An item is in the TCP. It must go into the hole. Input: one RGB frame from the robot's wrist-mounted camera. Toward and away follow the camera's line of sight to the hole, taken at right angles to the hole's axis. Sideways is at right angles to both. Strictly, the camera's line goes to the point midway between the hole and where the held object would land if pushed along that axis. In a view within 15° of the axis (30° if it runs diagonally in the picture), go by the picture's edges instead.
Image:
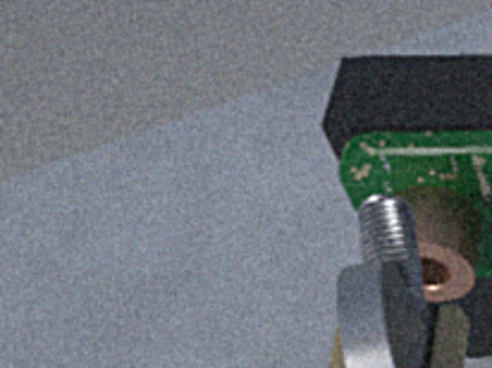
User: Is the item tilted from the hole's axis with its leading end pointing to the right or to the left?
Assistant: left
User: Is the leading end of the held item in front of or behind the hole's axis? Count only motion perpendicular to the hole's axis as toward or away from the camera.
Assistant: in front
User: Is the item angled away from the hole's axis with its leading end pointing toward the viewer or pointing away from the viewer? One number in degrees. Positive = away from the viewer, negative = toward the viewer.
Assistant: 5.1
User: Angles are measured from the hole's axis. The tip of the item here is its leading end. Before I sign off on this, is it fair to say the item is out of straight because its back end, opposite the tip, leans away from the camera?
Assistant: No
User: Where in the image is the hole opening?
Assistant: (426, 273)
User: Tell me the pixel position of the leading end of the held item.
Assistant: (386, 212)
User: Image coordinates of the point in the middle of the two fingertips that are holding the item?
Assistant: (406, 311)
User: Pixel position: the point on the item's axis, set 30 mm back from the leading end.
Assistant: (399, 345)
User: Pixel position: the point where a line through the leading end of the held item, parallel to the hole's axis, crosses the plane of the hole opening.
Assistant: (391, 188)
